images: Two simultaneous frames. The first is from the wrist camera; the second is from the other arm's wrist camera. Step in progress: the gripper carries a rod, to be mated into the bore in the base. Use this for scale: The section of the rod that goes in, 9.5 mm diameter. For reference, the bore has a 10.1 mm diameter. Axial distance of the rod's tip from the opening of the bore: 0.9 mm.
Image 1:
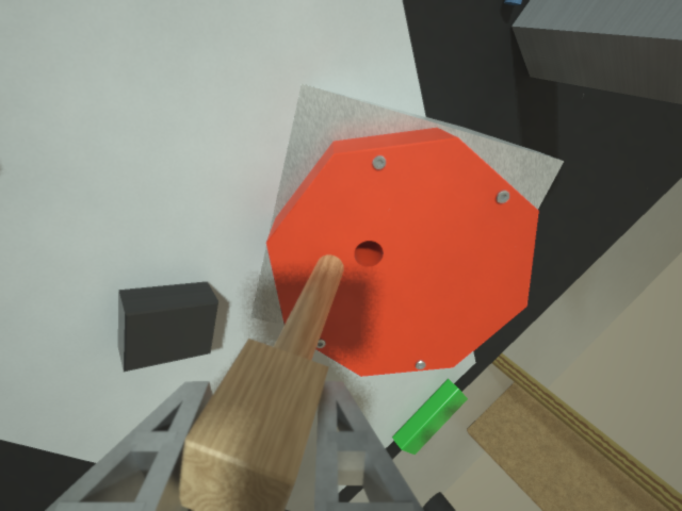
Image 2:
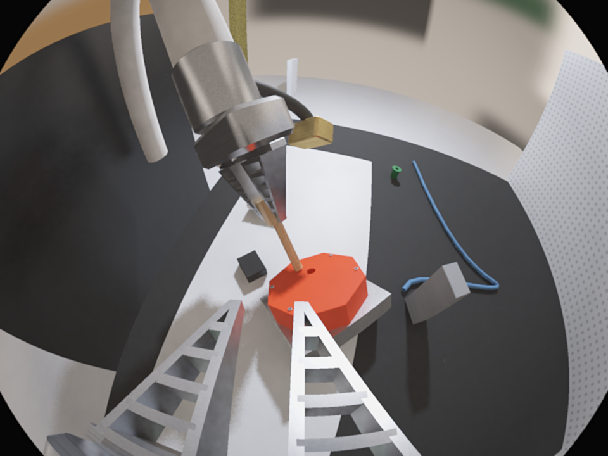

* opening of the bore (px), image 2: [310, 271]
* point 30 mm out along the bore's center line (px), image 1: [379, 302]

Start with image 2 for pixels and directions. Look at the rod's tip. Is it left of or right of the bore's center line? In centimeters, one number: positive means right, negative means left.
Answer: -1.08
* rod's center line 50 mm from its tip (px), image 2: [278, 226]
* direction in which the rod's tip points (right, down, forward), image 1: [0.20, -0.43, 0.88]
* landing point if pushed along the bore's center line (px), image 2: [299, 270]
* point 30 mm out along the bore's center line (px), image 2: [302, 245]
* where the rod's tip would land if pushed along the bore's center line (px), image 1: [330, 264]

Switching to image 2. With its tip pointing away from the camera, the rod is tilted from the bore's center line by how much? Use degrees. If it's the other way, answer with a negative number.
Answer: -9
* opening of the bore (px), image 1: [368, 253]
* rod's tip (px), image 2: [299, 269]

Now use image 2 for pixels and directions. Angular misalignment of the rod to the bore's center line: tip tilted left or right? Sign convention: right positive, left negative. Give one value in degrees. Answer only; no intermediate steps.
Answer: +7
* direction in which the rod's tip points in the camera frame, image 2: [0.39, 0.89, 0.23]

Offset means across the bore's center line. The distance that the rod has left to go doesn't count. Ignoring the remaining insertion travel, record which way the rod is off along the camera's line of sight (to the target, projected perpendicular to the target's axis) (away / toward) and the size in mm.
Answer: Away, 8.2 mm

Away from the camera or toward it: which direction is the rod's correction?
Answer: Toward the camera.
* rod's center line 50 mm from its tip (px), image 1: [287, 365]
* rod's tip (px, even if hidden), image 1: [330, 265]
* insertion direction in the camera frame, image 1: [0.00, -0.44, 0.90]

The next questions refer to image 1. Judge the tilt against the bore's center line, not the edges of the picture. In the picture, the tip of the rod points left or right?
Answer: right

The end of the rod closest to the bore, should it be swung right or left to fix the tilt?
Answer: It should be swung left.

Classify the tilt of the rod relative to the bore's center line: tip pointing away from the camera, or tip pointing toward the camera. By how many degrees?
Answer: away, 1°

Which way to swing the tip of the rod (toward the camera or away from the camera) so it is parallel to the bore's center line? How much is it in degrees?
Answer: toward, 1°

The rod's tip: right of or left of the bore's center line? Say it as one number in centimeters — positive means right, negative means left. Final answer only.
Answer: -1.34
